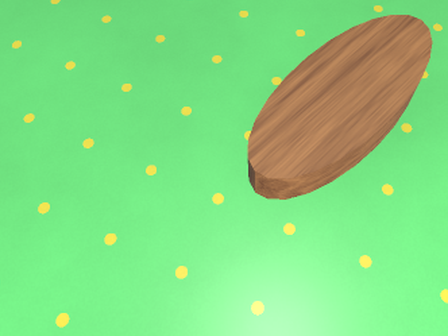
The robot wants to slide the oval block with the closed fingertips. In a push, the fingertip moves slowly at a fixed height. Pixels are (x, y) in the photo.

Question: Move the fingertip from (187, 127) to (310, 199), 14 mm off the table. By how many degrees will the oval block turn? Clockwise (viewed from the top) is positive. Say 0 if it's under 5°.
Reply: -26

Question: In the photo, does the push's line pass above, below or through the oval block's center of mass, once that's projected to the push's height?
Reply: Below it
